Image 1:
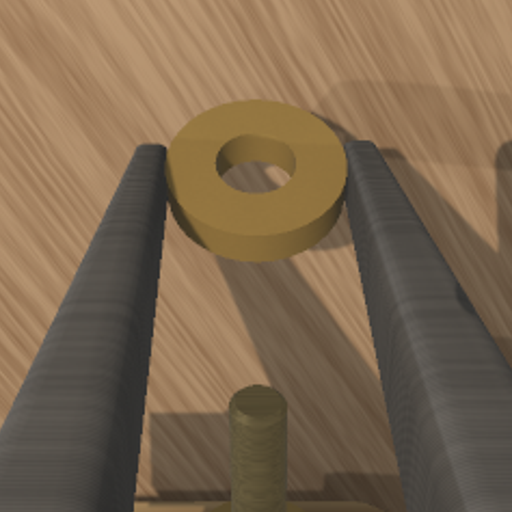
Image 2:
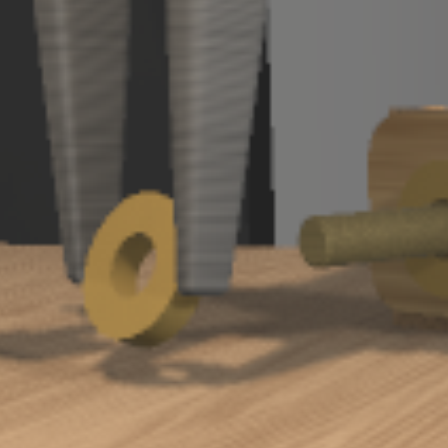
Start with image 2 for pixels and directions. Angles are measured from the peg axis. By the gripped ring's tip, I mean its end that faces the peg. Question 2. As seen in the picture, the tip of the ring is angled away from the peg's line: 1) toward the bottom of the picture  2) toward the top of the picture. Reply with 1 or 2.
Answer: 1
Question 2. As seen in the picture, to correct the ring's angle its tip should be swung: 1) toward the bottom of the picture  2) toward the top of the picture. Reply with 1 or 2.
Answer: 2
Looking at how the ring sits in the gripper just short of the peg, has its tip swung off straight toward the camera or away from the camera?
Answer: Its tip has swung 3° away from the camera.
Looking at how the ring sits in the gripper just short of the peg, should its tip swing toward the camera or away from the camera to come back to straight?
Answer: Its tip should swing 3° toward the camera.
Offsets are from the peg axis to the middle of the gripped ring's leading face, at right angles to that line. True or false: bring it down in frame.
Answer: False
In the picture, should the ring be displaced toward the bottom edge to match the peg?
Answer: No
